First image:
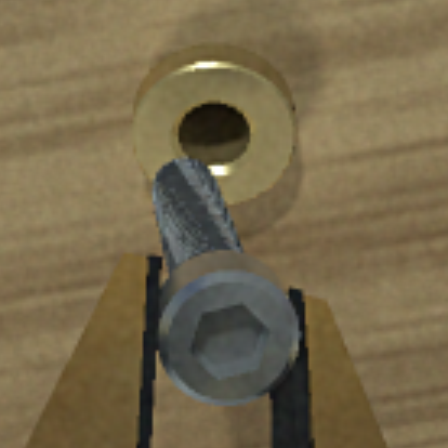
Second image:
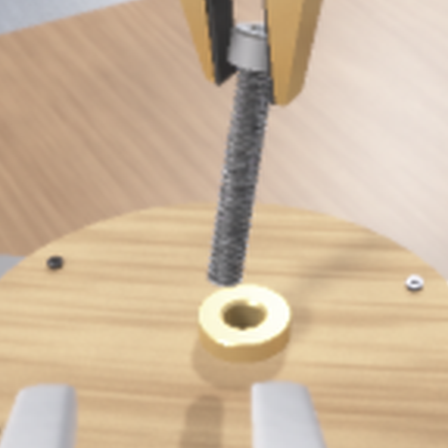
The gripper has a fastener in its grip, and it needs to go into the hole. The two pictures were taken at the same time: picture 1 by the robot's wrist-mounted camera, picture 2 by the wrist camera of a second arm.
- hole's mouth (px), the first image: (214, 138)
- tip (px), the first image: (183, 188)
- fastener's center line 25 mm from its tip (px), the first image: (200, 245)
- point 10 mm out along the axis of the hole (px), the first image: (214, 179)
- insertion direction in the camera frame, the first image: [-0.05, -0.52, 0.85]
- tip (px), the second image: (223, 281)
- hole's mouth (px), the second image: (243, 313)
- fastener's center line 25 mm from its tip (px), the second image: (240, 173)
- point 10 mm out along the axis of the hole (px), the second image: (242, 278)
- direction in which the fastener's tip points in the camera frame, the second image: [-0.17, 0.96, 0.21]
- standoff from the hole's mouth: 10 mm
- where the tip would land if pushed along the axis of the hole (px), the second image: (225, 314)
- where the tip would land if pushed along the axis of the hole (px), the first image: (184, 148)

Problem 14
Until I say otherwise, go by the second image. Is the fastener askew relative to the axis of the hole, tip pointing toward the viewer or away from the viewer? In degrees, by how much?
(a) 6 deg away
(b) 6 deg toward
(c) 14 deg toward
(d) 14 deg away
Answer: c

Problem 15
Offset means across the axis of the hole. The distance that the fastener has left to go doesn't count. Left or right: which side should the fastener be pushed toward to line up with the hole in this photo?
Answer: right

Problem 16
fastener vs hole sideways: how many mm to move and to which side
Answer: 4 mm, right

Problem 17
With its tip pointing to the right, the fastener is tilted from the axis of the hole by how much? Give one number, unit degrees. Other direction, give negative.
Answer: -11

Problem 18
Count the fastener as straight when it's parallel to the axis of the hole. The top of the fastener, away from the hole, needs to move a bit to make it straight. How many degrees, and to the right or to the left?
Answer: 11° to the left

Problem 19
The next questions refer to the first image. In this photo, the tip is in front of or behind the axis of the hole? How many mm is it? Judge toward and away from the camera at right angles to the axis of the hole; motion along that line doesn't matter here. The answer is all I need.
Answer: behind, 2 mm
